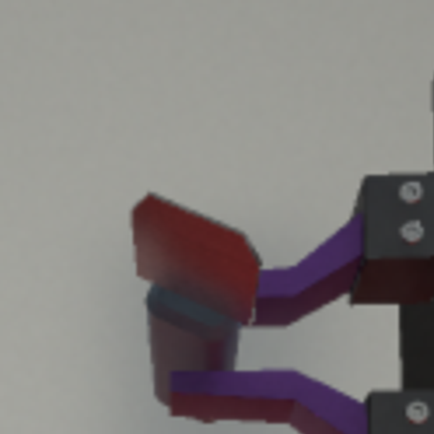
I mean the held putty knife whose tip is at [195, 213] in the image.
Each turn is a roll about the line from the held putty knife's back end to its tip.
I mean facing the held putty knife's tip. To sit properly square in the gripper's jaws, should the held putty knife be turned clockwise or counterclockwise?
counterclockwise
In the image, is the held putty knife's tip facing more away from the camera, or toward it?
toward
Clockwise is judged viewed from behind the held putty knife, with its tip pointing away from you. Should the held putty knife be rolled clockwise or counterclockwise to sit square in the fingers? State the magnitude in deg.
clockwise, 27.2°
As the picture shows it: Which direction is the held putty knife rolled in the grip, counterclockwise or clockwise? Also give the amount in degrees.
clockwise, 27.2°
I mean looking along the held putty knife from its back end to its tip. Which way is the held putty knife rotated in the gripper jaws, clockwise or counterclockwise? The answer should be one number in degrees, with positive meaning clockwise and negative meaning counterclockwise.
-27.2
